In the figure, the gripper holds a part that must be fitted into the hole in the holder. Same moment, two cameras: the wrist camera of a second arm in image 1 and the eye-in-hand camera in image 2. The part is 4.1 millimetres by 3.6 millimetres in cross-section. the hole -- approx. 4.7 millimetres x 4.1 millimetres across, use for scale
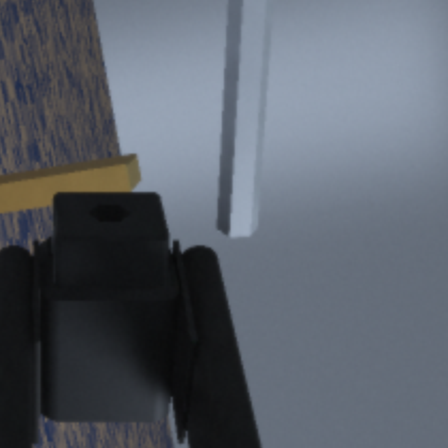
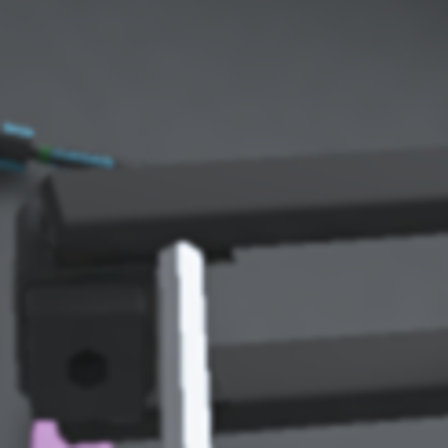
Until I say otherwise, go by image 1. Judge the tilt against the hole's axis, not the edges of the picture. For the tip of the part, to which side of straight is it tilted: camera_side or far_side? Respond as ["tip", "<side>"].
["tip", "camera_side"]

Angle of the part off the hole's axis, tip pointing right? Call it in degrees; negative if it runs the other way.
3

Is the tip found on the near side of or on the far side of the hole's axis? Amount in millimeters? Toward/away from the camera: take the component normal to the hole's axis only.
6.8 mm to the near side

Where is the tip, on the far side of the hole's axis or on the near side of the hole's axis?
near side

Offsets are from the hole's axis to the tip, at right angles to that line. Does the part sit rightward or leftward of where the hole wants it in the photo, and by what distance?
Rightward, 13.5 mm

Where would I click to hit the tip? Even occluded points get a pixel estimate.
x=236, y=230

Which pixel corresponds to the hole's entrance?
x=109, y=212

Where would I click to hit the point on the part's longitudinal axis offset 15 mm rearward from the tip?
x=245, y=86

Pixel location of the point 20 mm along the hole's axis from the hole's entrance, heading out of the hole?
x=117, y=32

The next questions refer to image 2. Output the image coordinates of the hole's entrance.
x=87, y=369

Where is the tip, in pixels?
x=179, y=262

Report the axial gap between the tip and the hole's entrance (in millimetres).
2.3

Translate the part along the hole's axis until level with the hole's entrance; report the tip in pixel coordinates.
x=178, y=251

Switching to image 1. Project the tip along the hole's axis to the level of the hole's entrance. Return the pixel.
x=234, y=250

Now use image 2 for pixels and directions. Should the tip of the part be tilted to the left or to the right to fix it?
The tip should be tilted to the left.

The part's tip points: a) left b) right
b

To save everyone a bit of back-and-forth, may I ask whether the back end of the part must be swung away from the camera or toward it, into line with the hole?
Toward

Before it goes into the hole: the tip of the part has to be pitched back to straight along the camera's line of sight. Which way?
Away from the lens

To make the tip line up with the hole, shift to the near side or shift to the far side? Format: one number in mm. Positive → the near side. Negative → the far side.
-11.6

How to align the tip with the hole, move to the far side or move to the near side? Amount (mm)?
11.6 mm to the far side
